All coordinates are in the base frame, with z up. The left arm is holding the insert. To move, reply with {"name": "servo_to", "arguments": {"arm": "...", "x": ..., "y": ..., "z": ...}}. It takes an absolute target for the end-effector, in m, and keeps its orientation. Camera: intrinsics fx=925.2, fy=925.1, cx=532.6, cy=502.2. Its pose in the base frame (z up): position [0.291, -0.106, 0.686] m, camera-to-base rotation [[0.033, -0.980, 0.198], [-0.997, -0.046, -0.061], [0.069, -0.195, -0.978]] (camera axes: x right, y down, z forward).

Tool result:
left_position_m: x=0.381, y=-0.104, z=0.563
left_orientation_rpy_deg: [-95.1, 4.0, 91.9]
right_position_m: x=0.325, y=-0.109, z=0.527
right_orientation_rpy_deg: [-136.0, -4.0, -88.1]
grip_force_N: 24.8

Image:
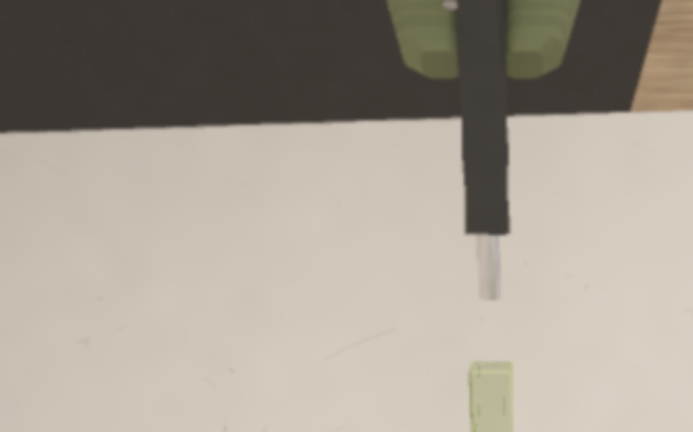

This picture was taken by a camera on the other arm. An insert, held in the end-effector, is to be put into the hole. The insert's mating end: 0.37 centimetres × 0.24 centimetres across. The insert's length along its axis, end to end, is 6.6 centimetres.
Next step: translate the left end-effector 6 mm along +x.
{"name": "servo_to", "arguments": {"arm": "left", "x": 0.387, "y": -0.104, "z": 0.563}}

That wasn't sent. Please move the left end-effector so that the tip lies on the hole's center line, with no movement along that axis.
{"name": "servo_to", "arguments": {"arm": "left", "x": 0.378, "y": -0.104, "z": 0.567}}
